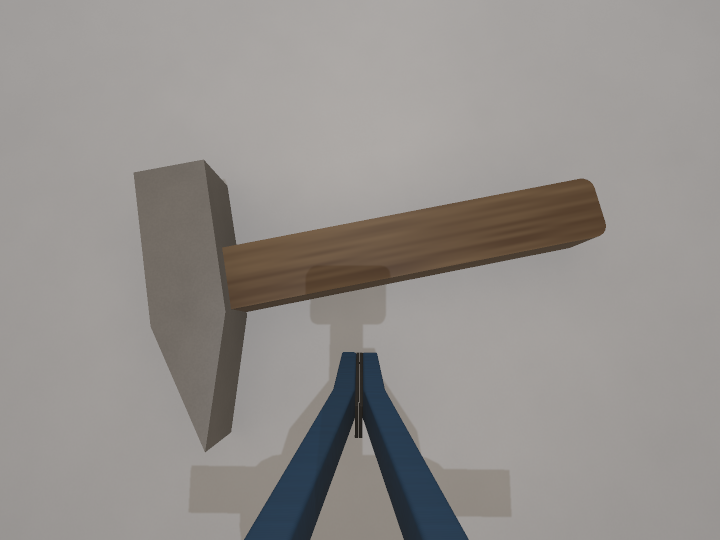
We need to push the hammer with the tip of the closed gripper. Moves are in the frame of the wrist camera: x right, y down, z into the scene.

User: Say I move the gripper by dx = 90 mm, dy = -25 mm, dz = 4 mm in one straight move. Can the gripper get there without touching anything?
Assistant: Yes
